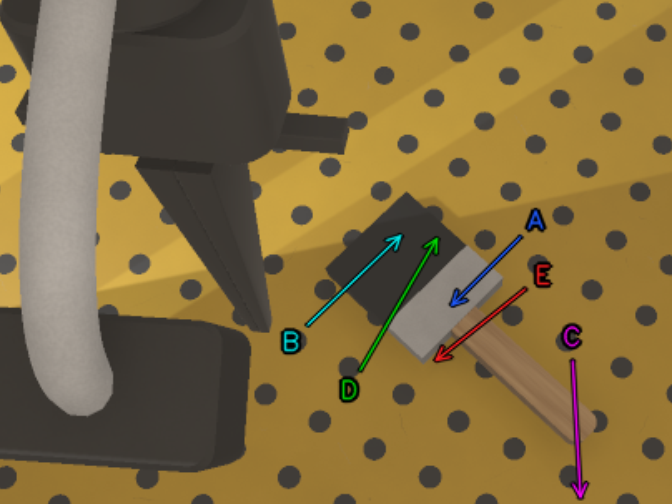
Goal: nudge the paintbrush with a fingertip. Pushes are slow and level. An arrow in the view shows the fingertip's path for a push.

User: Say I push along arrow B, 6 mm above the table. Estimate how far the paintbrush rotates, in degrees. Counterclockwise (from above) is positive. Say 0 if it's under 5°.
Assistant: -27
